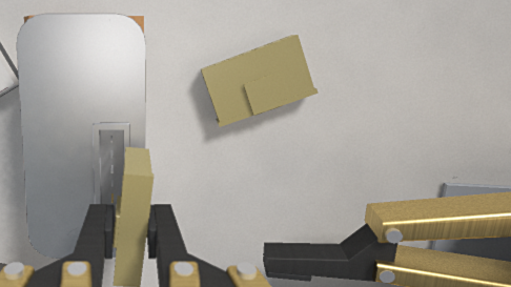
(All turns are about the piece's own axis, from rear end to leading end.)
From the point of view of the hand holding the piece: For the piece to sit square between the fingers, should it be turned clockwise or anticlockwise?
anticlockwise
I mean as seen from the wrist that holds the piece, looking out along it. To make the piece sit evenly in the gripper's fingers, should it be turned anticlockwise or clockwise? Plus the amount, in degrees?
5° anticlockwise
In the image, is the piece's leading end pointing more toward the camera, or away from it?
away
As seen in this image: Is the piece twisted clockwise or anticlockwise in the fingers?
clockwise
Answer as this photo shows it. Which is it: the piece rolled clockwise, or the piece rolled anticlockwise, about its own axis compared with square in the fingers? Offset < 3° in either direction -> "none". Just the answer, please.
clockwise
